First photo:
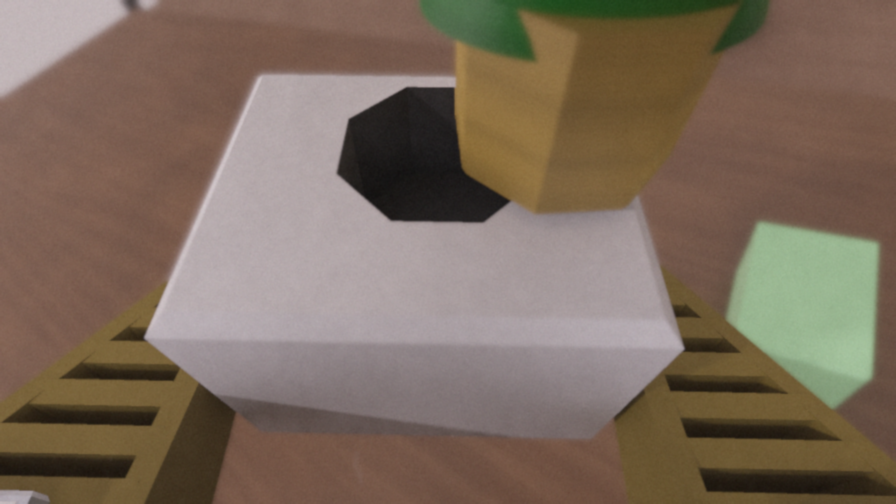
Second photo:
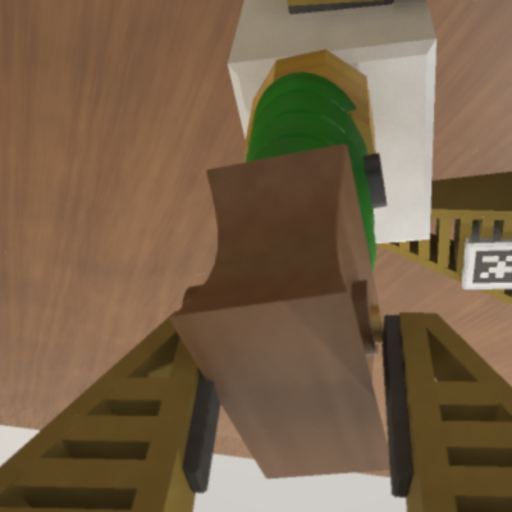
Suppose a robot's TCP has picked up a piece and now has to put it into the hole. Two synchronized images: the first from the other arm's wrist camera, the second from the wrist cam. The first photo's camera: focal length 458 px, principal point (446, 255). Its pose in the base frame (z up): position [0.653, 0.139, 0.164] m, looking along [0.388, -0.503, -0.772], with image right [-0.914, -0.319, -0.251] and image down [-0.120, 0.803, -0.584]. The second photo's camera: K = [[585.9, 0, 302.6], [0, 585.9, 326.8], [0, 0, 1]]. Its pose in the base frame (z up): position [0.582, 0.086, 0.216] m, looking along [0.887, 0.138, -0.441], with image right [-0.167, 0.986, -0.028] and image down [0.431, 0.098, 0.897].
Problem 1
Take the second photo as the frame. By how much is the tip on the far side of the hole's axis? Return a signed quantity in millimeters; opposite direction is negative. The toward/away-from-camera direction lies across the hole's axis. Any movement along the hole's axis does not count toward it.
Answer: -13

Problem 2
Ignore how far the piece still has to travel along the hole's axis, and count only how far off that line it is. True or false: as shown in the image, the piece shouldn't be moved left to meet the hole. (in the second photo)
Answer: True

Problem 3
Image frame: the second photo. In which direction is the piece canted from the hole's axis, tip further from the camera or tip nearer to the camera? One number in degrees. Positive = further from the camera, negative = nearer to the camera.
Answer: 0

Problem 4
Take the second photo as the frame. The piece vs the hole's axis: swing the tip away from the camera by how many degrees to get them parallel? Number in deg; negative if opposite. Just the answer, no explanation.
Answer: 0
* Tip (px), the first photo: (555, 141)
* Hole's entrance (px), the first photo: (440, 146)
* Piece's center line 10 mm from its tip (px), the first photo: (576, 57)
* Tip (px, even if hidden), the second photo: (314, 107)
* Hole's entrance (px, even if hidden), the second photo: (320, 161)
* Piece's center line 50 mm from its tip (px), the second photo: (304, 294)
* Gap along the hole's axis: 1 mm
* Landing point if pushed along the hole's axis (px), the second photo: (314, 104)
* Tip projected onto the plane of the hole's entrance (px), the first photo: (553, 148)

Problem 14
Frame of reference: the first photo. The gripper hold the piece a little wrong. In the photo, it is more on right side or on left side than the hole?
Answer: Right side

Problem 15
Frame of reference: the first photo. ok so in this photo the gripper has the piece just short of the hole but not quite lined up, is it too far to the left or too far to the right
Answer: too far to the right
